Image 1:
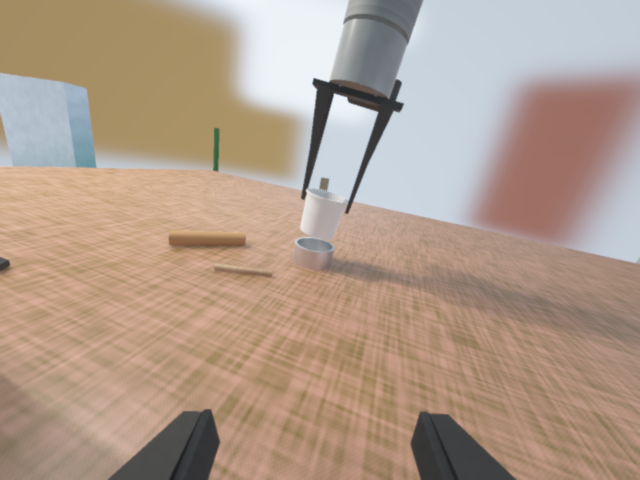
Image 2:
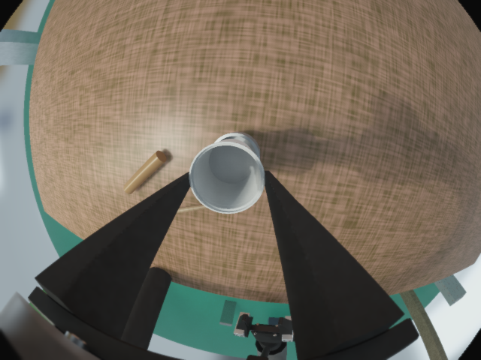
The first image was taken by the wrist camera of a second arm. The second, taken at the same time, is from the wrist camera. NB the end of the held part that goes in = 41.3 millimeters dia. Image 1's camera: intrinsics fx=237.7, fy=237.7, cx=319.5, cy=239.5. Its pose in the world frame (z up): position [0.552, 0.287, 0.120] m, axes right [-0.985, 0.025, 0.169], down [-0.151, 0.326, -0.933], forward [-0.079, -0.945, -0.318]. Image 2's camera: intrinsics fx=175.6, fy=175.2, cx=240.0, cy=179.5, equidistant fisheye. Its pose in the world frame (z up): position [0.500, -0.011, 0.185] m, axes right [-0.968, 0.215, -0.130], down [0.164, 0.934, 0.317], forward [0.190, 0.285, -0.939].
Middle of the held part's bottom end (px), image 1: [317, 231]
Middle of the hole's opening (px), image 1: [314, 244]
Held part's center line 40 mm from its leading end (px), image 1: [326, 199]
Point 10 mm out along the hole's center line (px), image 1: [316, 236]
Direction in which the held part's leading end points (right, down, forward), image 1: [-0.27, 0.89, 0.36]
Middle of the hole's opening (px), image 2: [234, 158]
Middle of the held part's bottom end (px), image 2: [231, 162]
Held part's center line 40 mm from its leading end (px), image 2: [227, 177]
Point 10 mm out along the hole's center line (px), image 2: [232, 160]
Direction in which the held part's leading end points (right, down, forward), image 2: [0.02, -0.35, 0.94]
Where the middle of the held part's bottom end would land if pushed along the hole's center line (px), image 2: [234, 158]
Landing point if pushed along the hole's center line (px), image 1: [314, 244]

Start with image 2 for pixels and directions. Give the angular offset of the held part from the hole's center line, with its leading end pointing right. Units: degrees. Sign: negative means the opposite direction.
-7

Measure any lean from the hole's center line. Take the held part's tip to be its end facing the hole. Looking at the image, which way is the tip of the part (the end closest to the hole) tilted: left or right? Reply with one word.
left

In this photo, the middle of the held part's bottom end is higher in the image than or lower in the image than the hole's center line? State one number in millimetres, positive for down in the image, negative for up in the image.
0.0
